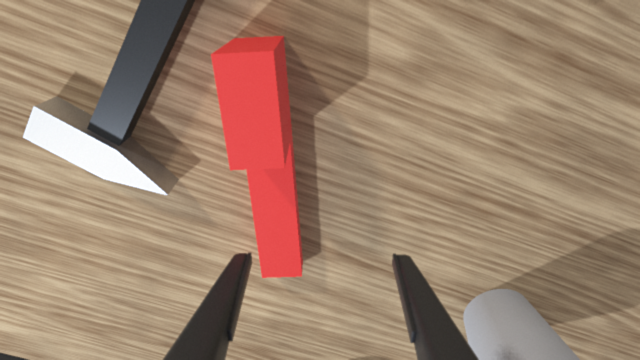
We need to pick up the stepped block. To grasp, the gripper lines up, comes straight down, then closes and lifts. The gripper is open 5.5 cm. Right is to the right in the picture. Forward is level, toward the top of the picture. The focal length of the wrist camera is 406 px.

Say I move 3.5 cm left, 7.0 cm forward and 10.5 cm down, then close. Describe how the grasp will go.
It slips out as the fingers close.

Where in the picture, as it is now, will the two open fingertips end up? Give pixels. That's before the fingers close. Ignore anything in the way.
(209, 34) and (309, 35)
